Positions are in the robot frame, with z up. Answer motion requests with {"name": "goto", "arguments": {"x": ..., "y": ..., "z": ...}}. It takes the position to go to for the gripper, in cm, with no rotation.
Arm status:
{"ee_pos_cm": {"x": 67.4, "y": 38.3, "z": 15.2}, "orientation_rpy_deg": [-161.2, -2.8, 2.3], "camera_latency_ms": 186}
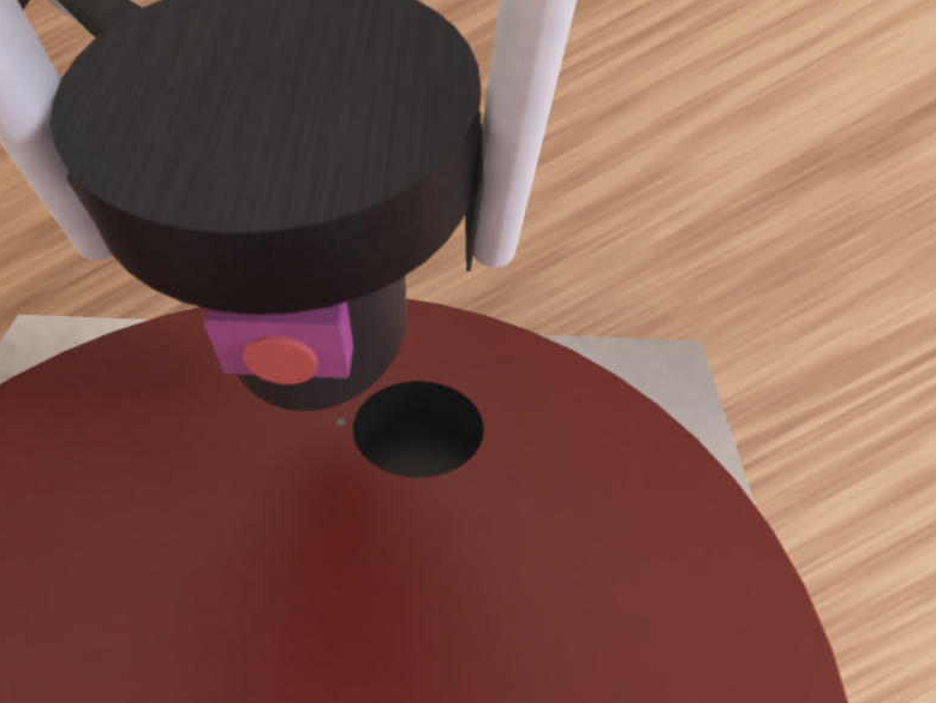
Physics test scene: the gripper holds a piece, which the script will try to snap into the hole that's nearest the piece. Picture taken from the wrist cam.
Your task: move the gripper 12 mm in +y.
{"name": "goto", "arguments": {"x": 67.4, "y": 39.5, "z": 15.2}}
